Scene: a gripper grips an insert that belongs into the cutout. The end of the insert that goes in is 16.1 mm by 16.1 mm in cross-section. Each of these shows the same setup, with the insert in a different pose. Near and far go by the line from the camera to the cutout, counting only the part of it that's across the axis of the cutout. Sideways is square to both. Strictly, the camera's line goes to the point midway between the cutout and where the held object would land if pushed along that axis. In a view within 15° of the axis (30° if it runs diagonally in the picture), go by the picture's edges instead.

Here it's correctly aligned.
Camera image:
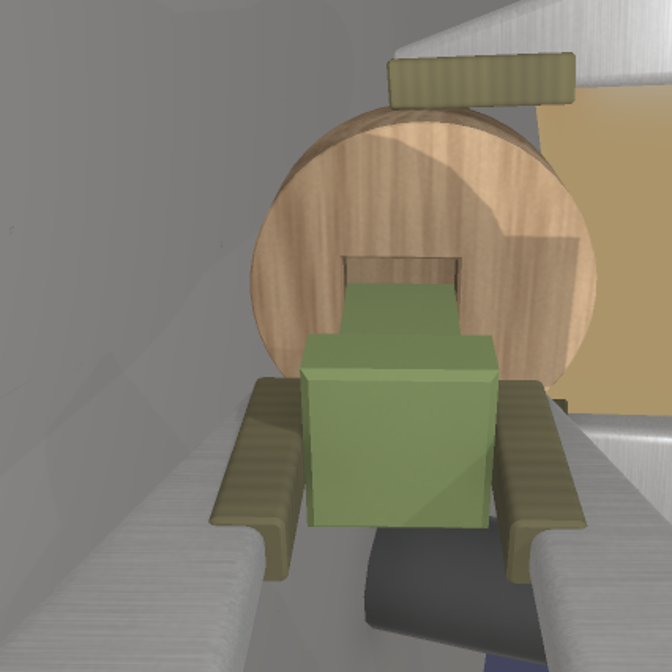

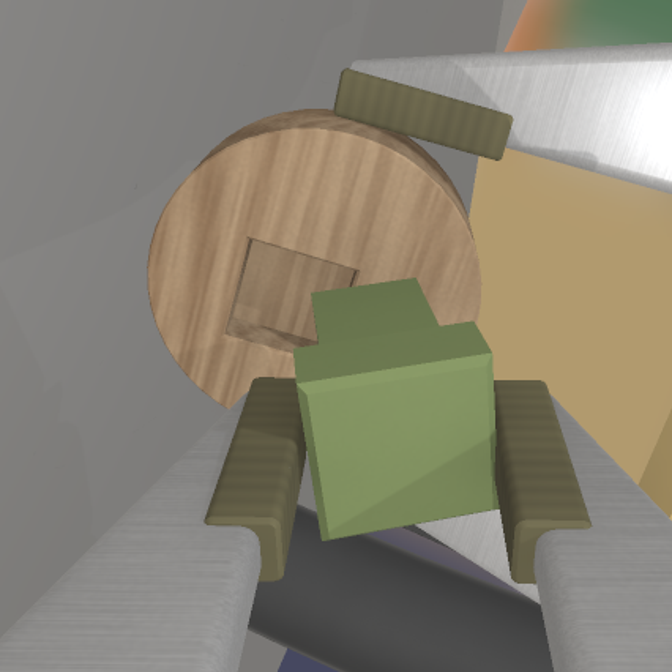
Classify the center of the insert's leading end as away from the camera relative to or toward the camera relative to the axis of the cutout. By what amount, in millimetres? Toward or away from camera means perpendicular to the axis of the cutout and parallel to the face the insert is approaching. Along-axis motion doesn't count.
Toward, 3.6 mm

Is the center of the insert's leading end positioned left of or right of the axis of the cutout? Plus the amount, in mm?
Right, 13.5 mm

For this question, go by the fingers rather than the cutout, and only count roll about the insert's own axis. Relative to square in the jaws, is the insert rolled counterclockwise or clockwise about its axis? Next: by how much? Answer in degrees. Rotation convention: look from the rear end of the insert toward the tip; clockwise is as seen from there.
Counterclockwise, 6 degrees

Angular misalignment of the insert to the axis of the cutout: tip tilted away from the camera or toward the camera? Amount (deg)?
Away, 3 degrees

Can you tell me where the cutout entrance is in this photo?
(289, 304)

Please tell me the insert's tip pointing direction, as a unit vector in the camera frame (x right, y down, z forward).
[-0.17, -0.40, 0.90]

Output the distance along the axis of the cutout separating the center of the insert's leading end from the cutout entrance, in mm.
11.5 mm

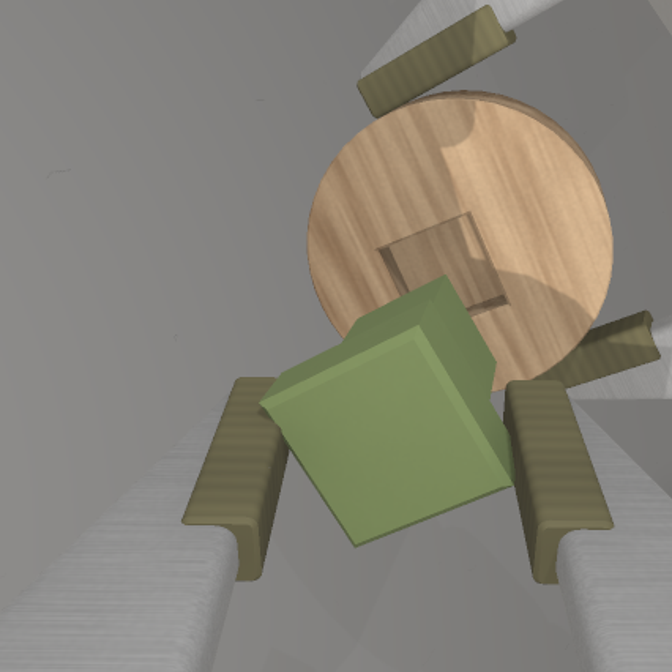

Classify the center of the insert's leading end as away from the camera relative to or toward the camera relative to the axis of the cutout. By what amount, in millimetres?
Away, 1.5 mm

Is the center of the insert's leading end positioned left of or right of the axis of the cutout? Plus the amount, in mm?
Right, 1.6 mm

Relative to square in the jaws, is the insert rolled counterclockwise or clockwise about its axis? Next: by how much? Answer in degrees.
Counterclockwise, 31 degrees

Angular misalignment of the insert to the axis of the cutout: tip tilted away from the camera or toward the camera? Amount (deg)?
0 degrees

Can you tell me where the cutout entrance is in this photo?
(442, 277)

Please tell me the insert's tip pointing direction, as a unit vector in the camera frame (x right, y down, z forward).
[0.18, -0.33, 0.92]

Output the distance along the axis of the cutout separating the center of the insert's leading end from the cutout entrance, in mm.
25.1 mm

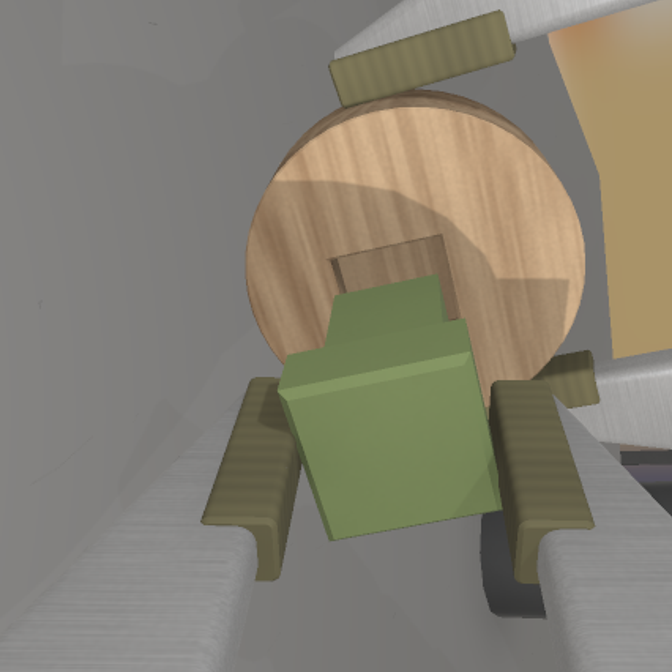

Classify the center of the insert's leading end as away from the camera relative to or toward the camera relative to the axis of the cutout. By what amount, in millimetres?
Away, 0.8 mm

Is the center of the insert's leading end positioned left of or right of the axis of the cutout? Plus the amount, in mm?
Right, 0.2 mm

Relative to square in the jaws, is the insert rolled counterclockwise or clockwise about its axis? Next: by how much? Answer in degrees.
Counterclockwise, 14 degrees

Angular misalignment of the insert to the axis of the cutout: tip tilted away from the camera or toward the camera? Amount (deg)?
0 degrees

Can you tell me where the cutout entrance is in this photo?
(397, 299)

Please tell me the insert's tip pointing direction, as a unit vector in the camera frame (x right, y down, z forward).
[0.00, -0.41, 0.91]

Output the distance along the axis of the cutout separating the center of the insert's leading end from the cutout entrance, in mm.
10.2 mm

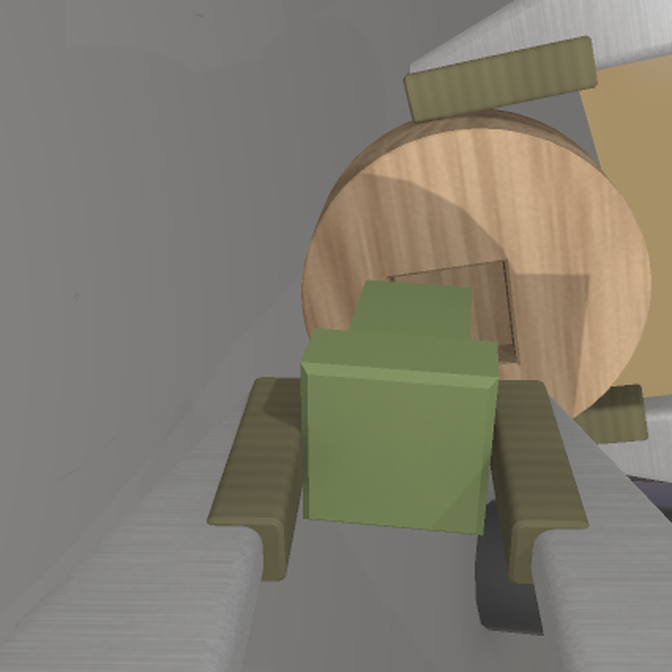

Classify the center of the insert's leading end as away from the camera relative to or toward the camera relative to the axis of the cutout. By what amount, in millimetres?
Toward, 1.7 mm

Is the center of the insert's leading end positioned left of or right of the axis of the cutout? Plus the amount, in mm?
Left, 6.2 mm

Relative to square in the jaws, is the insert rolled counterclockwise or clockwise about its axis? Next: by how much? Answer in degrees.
Clockwise, 1 degree

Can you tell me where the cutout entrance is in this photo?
(455, 322)

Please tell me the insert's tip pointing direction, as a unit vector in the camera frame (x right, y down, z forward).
[0.09, -0.41, 0.91]

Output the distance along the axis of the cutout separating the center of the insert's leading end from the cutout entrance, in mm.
5.9 mm

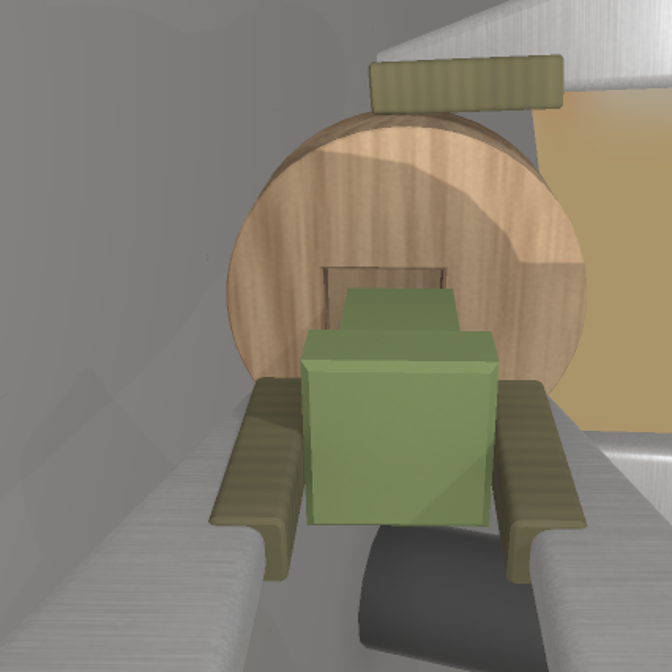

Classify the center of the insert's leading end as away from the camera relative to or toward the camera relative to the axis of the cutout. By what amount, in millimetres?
Away, 1.3 mm

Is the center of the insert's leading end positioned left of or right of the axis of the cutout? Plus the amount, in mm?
Right, 2.7 mm

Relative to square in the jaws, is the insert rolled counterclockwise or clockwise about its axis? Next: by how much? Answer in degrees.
0 degrees

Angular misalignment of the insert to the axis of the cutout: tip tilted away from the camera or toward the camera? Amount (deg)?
Away, 2 degrees

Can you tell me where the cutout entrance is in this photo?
(383, 324)

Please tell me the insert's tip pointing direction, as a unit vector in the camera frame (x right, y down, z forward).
[0.00, -0.36, 0.93]

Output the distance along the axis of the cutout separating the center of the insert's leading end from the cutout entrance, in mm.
1.3 mm

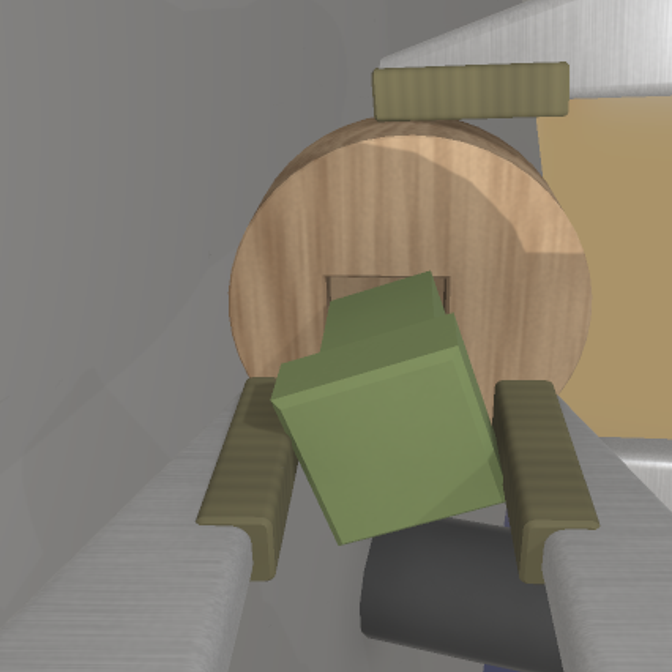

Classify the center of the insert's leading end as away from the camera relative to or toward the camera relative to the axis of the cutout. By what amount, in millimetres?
Toward, 0.5 mm

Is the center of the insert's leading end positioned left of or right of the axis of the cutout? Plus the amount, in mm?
Right, 1.7 mm

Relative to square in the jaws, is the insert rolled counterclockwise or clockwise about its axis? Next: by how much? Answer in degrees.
Counterclockwise, 19 degrees

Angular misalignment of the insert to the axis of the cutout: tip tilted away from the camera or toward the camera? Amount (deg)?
0 degrees

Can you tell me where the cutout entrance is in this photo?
(386, 333)

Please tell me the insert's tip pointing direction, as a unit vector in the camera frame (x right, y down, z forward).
[0.00, -0.41, 0.91]

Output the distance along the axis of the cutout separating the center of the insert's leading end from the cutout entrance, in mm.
0.2 mm

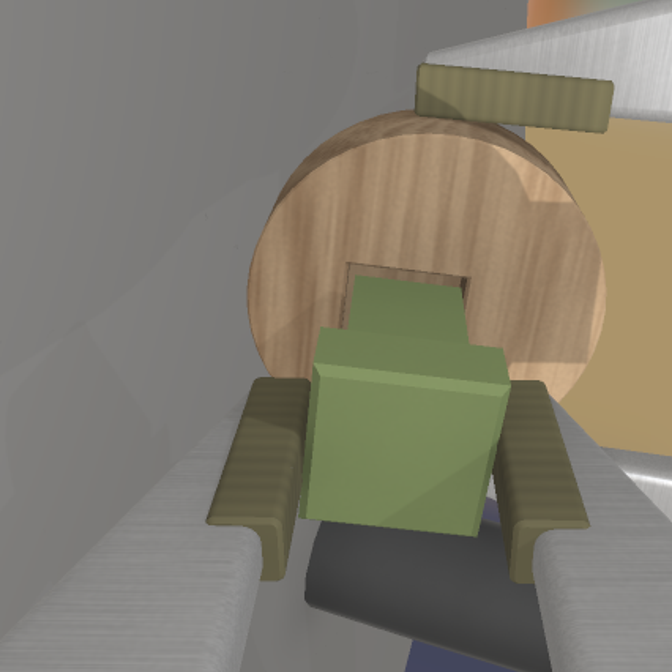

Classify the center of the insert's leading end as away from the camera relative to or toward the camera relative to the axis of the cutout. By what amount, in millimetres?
Toward, 0.6 mm

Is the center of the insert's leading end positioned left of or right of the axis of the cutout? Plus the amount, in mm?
Right, 0.2 mm

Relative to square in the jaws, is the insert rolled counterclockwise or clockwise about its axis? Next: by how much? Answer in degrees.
Clockwise, 7 degrees

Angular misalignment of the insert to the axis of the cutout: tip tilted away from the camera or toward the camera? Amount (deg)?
0 degrees

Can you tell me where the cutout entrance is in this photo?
(400, 325)

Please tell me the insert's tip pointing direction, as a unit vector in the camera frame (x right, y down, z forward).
[0.00, -0.44, 0.90]

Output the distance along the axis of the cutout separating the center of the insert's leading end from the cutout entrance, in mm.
2.0 mm
